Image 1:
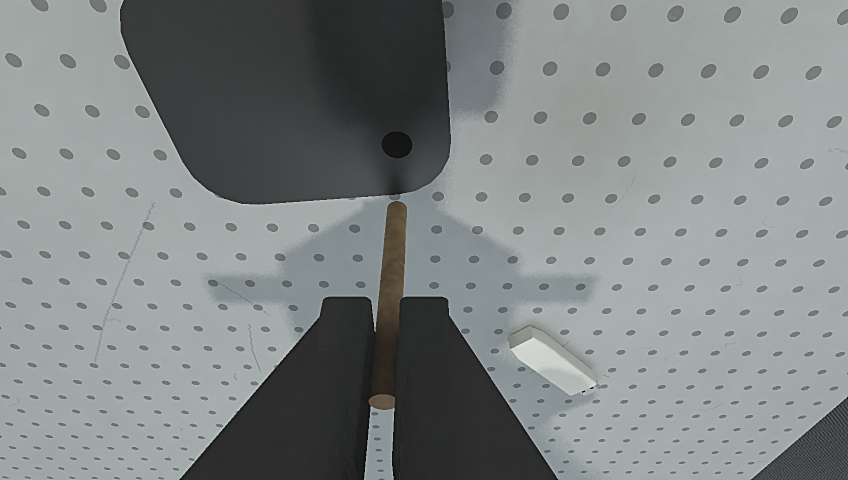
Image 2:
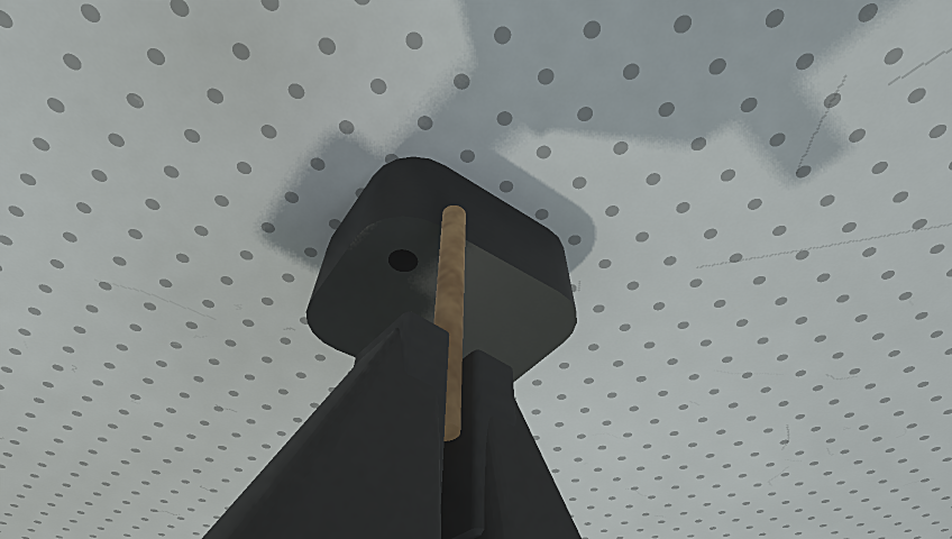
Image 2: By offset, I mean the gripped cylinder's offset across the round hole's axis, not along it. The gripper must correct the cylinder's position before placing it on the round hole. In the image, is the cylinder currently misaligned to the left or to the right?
To the right

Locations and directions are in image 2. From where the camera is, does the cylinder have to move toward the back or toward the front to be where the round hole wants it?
back
